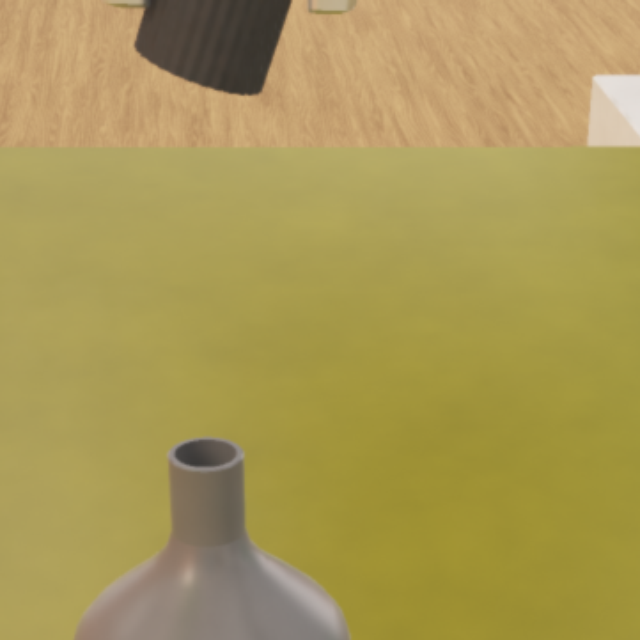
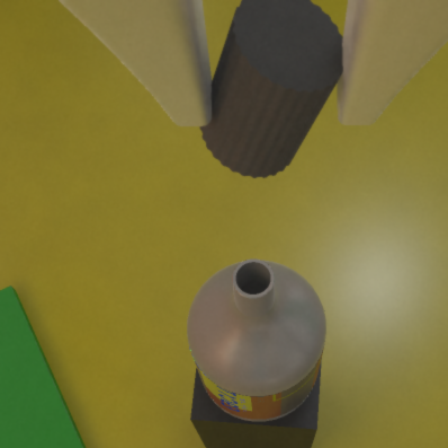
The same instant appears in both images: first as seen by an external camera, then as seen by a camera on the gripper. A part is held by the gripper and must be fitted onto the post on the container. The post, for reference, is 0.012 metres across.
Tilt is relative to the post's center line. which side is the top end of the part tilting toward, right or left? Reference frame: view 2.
right

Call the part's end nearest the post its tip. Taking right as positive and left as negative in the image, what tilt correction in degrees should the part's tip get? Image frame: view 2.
19.0°

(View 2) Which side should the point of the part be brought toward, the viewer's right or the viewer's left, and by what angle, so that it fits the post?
The viewer's right, 19.0°

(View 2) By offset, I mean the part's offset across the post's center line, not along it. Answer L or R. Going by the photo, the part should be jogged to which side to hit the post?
L

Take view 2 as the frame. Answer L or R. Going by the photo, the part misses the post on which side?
R

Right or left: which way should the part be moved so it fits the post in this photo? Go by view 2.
left
